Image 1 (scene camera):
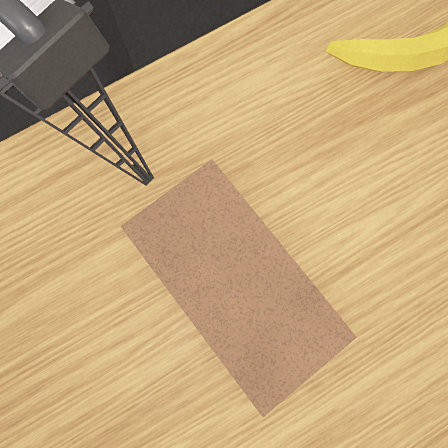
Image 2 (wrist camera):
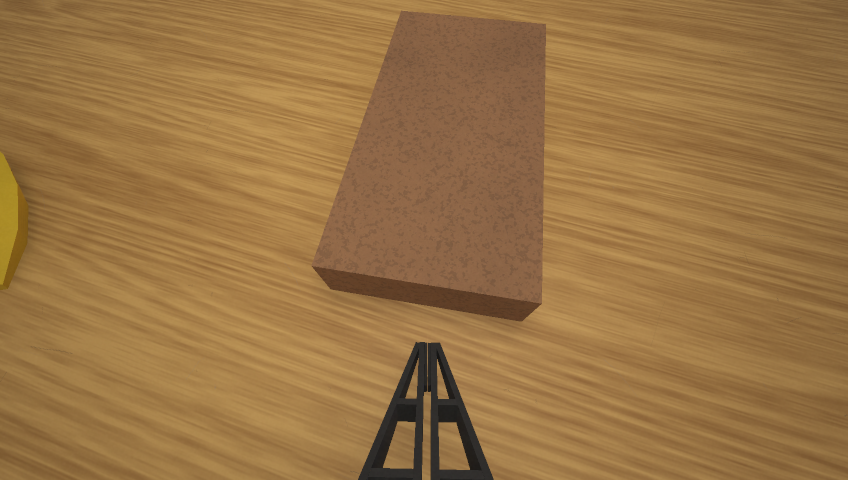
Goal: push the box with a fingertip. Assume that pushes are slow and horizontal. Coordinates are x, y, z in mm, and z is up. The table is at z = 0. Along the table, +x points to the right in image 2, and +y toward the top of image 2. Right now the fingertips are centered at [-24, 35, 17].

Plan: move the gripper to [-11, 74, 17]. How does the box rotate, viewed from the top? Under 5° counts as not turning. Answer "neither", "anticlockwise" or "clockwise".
neither

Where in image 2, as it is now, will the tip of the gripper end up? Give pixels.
[454, 259]
